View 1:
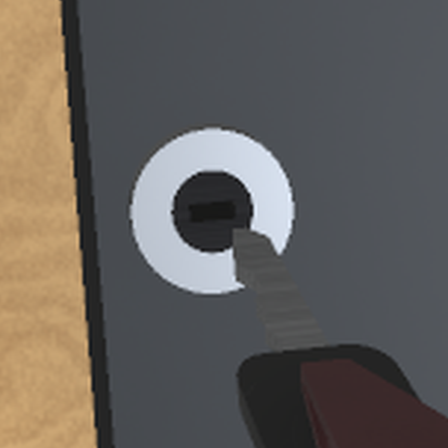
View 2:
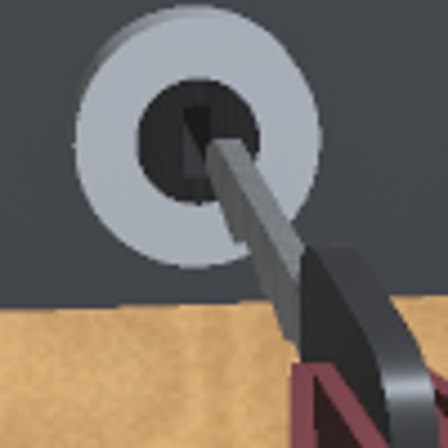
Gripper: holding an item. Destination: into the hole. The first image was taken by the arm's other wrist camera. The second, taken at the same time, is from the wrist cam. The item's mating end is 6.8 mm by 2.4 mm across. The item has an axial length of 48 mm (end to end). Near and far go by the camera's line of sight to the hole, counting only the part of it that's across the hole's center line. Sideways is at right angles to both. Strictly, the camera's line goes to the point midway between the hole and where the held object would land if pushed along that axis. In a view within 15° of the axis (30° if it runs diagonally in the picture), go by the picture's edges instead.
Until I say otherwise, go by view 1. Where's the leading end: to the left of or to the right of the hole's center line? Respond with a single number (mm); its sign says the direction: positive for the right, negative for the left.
2
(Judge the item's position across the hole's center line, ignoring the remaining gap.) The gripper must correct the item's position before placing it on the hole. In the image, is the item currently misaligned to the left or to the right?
To the right
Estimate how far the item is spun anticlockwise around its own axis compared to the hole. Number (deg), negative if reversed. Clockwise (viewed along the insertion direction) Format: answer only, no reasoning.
0
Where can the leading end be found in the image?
[240, 236]
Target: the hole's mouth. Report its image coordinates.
[212, 211]
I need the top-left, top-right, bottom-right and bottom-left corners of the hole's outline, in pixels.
[188, 204], [234, 199], [236, 218], [190, 222]
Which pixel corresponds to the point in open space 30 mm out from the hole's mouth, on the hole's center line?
[271, 330]
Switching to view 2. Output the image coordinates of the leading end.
[218, 157]
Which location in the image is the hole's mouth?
[197, 141]
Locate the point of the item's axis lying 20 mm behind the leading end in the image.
[285, 278]
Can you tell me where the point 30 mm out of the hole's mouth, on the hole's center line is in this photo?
[292, 323]
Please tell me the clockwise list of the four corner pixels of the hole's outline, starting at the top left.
[183, 106], [210, 105], [212, 176], [184, 177]
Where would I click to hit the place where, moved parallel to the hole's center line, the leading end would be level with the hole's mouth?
[197, 118]
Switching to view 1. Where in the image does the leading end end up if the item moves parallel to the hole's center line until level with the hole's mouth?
[227, 210]
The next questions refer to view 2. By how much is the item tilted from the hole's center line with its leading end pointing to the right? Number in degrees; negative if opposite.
-1
